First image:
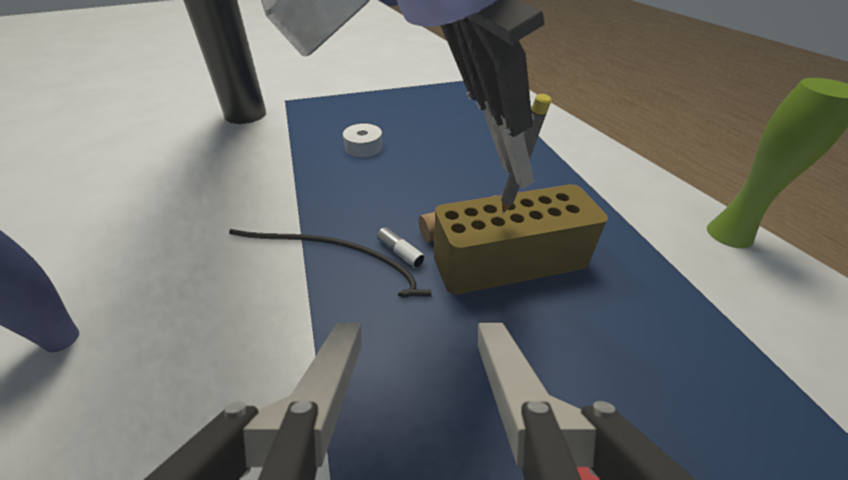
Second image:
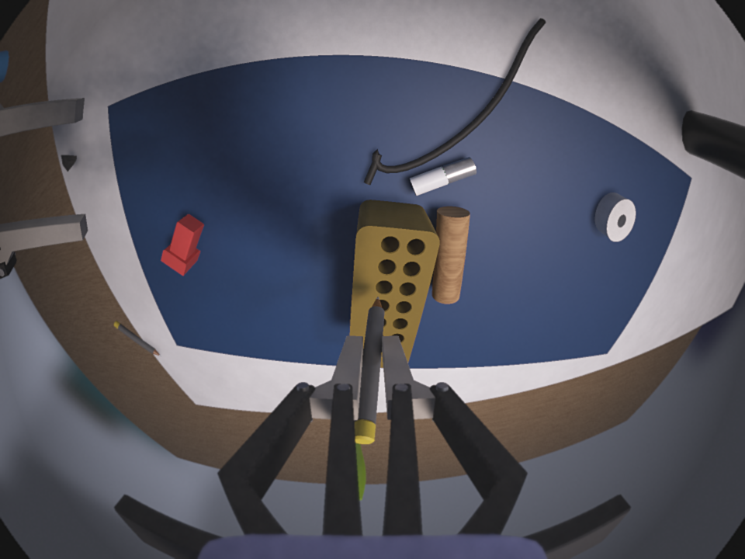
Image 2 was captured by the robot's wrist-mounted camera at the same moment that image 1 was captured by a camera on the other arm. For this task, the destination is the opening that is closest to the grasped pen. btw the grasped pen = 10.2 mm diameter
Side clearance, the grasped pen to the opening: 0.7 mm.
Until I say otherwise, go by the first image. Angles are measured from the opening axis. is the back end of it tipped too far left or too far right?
right
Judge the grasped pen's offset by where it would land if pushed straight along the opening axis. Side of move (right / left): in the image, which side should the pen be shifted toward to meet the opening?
Left
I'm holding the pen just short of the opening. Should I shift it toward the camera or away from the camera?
I should shift it away from the camera.
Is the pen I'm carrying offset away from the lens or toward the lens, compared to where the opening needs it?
It's offset toward the lens.
